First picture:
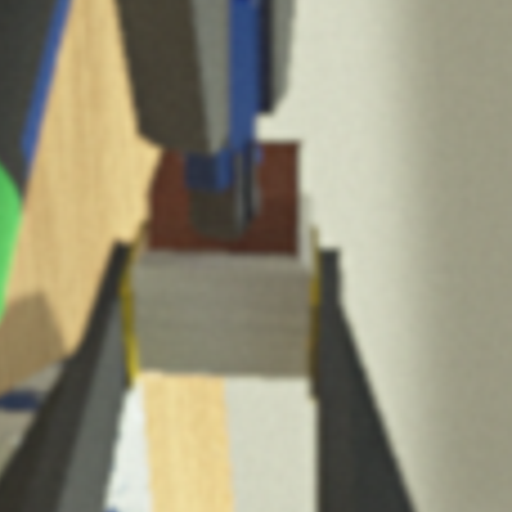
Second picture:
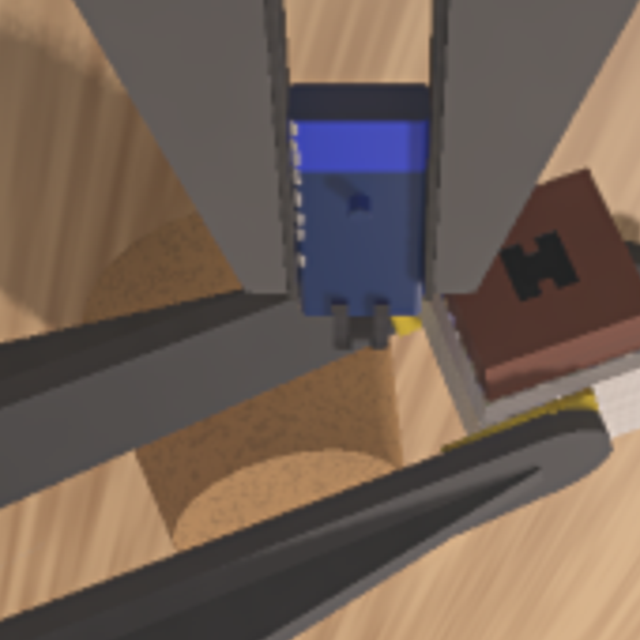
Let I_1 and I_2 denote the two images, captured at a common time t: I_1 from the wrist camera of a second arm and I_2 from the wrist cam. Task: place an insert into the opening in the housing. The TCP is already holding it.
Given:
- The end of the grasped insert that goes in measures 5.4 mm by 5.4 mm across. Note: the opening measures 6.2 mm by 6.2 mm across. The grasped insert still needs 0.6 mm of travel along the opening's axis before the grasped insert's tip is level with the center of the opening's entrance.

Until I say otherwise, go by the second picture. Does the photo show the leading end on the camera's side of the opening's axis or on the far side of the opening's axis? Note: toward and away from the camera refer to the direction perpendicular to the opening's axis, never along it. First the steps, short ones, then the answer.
The second picture: leading end at x=361, y=332, opening at x=538, y=265
The first picture: leading end at x=224, y=232, opening at x=228, y=165
Let g be the gap along the axis, d the offset away from the second picture's camera, and s the offset to the right in the second picture
s ≈ -18.1 mm
In the second picture it looks -6.2 mm out along the axis: 0.49 g + 0.87 d + 0.09 s = -6.2
In the first picture it looks -7.0 mm out along the axis: 0.92 g + 0.13 d + 0.38 s = -7.0
Solving: g = 0.7 mm, d = -5.6 mm
Answer: Camera's side

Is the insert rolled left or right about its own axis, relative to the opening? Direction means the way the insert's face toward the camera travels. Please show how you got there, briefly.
Across its leading end, its midline runs from x=342, y=332 to x=381, y=332
Matched to the opening, that would run from x=343, y=338 to x=380, y=327
So it's rolled about 19° left
Answer: Left

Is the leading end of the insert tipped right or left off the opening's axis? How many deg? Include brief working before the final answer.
Leading end at x=361, y=332
30 mm back along its center line: x=359, y=150
If it were straight, that would be at x=327, y=169
The difference has a component of 33.4 px right
At about 11.87 px/mm, that's 33.4 / 11.87 = 2.8 mm
Its tail end leans asin(2.8 / 30) = 5° that way, so its leading end points left
Answer: Left, 5 deg

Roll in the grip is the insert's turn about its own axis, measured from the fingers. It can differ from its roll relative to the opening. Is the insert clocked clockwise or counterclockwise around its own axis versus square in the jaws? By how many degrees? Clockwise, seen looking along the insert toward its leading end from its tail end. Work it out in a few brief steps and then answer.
Across its leading end, its midline runs from x=342, y=332 to x=381, y=332
Square in the fingers, that would run from x=342, y=332 to x=381, y=332
So it's rolled about 0°
Answer: 0 deg

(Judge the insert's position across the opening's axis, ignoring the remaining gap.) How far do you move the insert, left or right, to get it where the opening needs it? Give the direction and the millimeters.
18.1 mm right

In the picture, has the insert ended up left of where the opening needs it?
Yes

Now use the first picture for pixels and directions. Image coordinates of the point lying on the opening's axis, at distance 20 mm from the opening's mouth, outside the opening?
x=229, y=5

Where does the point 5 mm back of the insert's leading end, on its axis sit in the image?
x=223, y=187

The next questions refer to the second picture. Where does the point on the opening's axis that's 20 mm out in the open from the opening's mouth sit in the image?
x=536, y=156

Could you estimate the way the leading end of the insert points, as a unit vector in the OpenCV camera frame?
[0.00, 0.49, 0.87]

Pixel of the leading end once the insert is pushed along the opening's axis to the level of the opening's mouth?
x=362, y=335

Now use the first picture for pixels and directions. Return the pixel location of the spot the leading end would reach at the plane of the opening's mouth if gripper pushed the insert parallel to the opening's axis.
x=224, y=237
